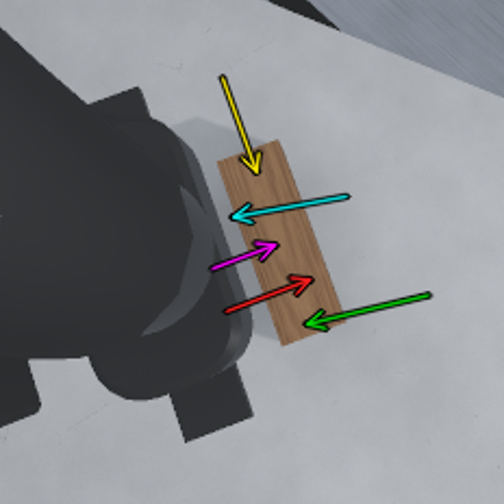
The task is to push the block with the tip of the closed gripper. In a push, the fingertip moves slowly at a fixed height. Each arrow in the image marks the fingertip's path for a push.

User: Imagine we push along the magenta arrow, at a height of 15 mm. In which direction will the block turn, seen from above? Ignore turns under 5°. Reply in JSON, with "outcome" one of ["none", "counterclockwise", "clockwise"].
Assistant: {"outcome": "none"}
